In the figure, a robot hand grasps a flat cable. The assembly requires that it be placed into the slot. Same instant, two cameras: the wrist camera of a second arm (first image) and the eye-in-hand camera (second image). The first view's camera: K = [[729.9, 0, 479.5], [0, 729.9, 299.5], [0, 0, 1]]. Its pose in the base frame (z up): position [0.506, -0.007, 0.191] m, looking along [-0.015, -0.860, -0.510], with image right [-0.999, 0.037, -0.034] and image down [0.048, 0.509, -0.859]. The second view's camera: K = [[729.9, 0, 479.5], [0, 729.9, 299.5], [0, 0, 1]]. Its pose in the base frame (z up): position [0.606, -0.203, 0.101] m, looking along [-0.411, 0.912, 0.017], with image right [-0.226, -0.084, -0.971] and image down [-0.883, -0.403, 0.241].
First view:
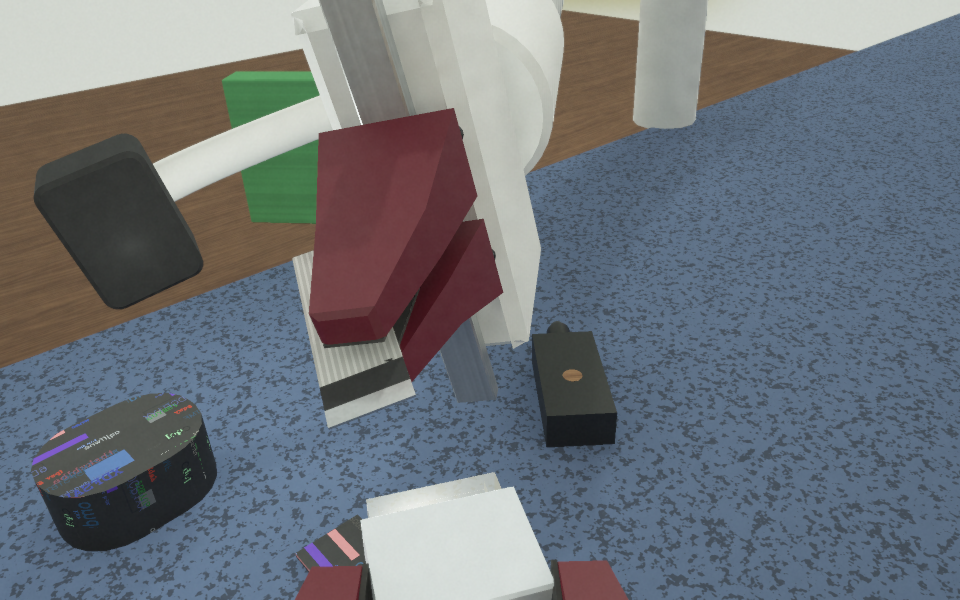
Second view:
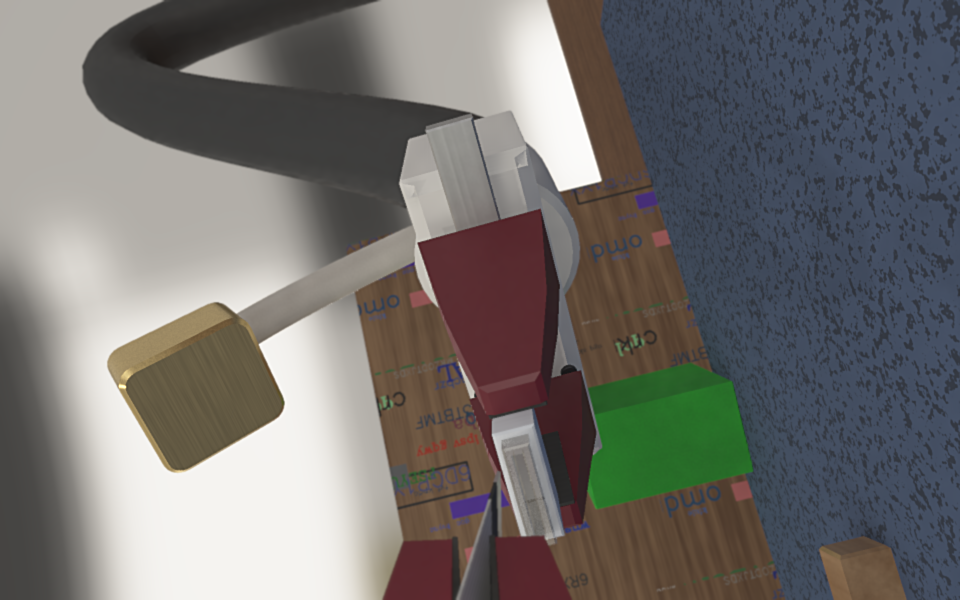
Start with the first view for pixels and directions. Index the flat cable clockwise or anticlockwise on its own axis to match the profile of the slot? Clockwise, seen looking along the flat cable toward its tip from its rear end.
Anticlockwise
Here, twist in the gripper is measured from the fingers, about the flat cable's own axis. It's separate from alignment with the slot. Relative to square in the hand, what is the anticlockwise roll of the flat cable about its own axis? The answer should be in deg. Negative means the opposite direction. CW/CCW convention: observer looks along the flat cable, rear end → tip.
0
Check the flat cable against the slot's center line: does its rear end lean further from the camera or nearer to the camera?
Nearer
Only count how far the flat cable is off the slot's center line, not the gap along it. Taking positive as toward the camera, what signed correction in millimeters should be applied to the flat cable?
-5.0 mm
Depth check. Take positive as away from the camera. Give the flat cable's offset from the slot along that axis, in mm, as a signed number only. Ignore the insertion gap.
-5.0
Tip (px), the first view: x=372, y=412
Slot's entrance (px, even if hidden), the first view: x=431, y=495
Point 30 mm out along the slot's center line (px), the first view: x=396, y=381
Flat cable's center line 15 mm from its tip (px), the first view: x=356, y=354
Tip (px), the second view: x=499, y=518
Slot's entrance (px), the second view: x=529, y=498
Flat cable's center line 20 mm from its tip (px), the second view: x=480, y=587
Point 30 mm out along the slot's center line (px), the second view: x=538, y=590
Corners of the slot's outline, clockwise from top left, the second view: x=513, y=456, x=522, y=454, x=546, y=538, x=537, y=540
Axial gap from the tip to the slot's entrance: 17.8 mm
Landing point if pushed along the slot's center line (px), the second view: x=499, y=472
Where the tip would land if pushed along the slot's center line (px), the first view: x=390, y=485
